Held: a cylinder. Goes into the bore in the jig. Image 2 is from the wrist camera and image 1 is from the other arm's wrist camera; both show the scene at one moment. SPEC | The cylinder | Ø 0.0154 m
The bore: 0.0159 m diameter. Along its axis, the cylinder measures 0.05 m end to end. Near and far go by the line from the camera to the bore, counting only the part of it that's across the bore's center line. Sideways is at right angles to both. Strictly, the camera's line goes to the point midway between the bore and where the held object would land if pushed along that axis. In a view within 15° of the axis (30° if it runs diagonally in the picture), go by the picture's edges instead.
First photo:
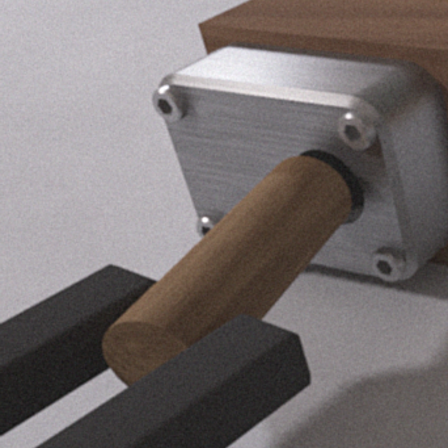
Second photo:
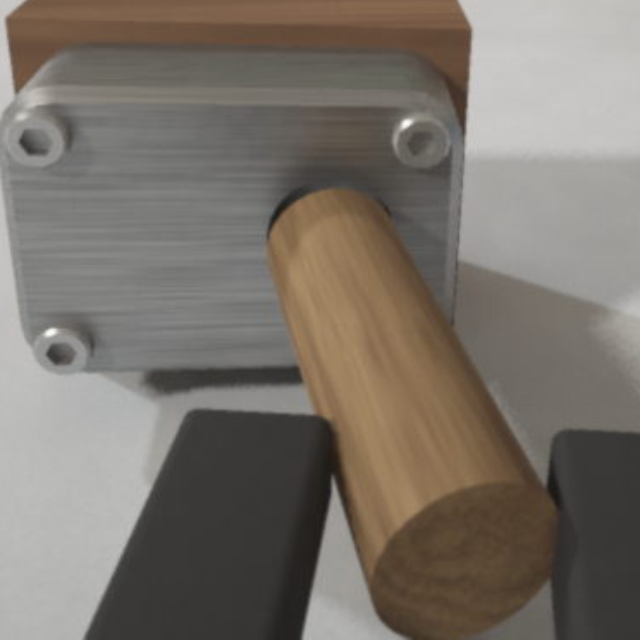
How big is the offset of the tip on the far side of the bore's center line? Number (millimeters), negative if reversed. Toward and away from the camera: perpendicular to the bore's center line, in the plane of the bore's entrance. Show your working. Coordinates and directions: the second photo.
The second photo: tip at (331, 246), bore at (331, 237)
The first photo: tip at (311, 193), bore at (328, 187)
Let g be the gap along the axis, d the offset away from the second photo's camera, and s the offset to the right in the second photo
s ≈ -0.1 mm
In the second photo it looks 1.0 mm out along the axis: 0.47 g + 0.88 d = 1.0
In the first photo it looks 3.0 mm out along the axis: 0.76 g + 0.37 d - 0.53 s = 3.0
Solving: g = 4.5 mm, d = -1.3 mm
Answer: -1.3

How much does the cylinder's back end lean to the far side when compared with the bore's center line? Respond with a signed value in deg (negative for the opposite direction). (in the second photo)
1

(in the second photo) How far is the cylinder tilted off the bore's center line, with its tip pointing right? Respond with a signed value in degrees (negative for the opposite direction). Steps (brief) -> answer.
Tip at (331, 246)
30 mm back along its center line: (399, 401)
If it were straight, that would be at (331, 405)
The difference has a component of 67.5 px right
At about 10.97 px/mm, that's 67.5 / 10.97 = 6.2 mm
Its back end leans asin(6.2 / 30) = 12° that way, so its tip points left
Answer: -12
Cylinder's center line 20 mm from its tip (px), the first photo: (257, 251)
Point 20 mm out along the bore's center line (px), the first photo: (256, 241)
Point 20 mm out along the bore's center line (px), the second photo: (332, 327)
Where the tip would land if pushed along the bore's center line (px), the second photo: (331, 229)
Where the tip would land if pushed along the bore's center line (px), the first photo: (326, 181)

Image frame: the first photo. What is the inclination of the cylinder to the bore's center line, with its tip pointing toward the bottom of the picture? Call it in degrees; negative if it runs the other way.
-7

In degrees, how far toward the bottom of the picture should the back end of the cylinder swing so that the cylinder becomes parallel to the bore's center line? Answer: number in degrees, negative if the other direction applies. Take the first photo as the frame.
-7
